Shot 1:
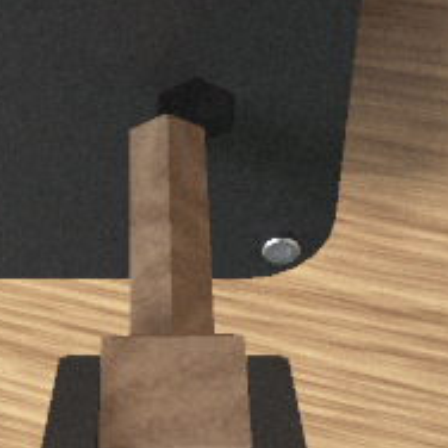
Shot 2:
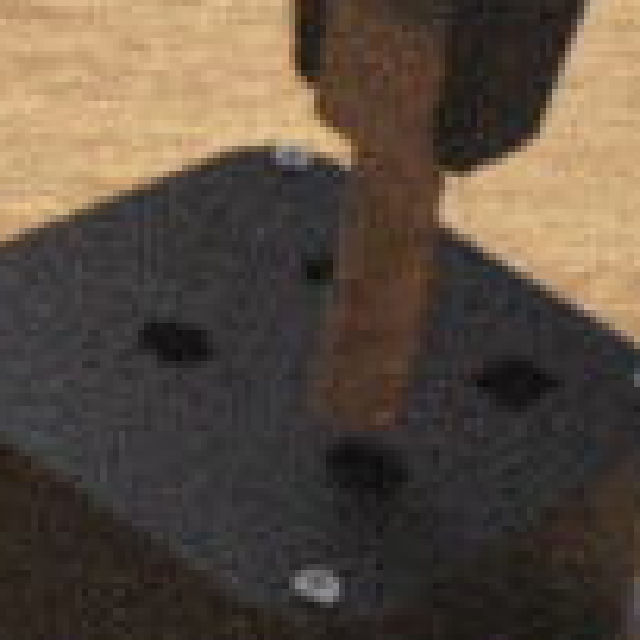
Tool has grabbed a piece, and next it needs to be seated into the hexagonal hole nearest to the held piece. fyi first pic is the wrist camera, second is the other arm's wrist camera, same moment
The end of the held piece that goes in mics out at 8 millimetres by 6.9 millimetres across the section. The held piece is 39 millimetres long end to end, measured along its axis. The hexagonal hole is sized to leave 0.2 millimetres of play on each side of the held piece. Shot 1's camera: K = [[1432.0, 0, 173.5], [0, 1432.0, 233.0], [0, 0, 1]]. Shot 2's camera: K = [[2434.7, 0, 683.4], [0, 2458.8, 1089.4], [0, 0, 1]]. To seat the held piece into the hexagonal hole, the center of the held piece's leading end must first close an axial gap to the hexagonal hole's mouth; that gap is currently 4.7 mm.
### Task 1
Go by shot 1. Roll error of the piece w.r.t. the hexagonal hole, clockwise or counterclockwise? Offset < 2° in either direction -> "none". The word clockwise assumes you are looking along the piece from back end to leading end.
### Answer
none

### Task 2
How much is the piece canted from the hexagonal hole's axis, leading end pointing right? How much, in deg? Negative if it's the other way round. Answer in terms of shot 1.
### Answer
-1
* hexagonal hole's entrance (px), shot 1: (196, 112)
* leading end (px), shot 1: (167, 144)
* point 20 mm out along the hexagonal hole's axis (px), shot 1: (198, 265)
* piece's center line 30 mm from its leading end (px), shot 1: (173, 407)
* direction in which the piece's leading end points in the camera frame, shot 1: [-0.02, -0.74, 0.68]
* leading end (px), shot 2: (352, 407)
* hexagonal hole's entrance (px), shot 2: (367, 466)
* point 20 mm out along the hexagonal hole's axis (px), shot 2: (406, 270)
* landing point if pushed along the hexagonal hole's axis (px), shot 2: (343, 451)
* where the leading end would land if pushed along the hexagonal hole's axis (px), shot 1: (167, 111)

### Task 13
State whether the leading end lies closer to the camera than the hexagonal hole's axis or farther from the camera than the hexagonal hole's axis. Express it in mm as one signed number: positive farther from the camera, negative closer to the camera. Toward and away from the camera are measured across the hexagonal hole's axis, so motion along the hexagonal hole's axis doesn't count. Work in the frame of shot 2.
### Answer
2

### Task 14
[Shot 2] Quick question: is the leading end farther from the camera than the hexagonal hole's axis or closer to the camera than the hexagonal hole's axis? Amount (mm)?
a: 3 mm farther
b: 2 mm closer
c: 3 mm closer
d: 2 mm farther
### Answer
d
